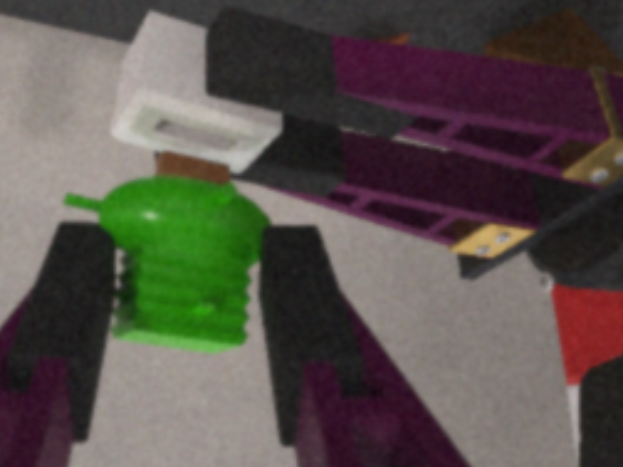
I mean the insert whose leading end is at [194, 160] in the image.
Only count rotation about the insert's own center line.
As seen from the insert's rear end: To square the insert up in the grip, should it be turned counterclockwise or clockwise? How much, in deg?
21° counterclockwise

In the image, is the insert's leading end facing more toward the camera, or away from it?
away

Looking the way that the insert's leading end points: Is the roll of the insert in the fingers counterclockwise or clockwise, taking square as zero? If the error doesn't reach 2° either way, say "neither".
clockwise
